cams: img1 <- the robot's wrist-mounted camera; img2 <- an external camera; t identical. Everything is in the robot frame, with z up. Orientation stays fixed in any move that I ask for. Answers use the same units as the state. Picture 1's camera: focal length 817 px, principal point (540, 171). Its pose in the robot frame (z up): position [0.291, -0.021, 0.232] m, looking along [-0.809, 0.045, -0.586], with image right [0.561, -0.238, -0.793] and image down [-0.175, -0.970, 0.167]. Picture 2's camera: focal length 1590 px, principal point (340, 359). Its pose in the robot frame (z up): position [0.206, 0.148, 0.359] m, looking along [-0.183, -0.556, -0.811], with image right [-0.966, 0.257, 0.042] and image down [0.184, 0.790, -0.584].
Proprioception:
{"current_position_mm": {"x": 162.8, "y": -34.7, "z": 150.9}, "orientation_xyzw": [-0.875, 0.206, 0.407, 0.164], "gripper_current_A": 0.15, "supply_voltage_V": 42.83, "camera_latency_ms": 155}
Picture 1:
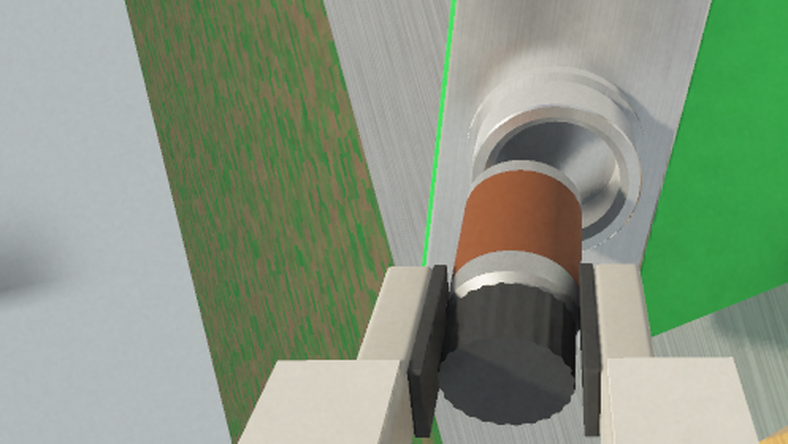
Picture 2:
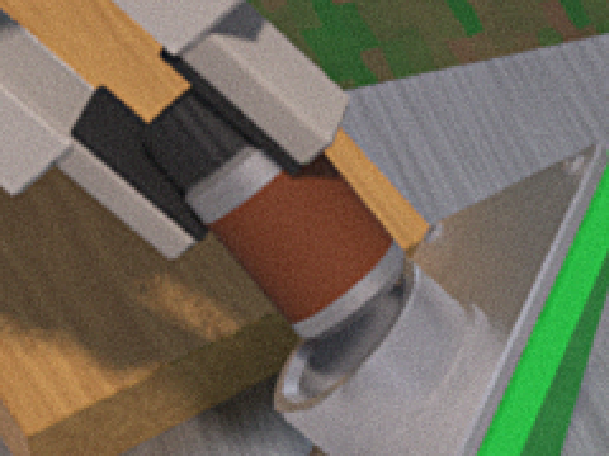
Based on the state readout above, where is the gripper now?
{"x": 162.8, "y": -34.7, "z": 150.9}
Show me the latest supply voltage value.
42.83 V
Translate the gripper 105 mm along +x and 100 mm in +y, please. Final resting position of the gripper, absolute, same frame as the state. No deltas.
{"x": 267.8, "y": 65.3, "z": 150.9}
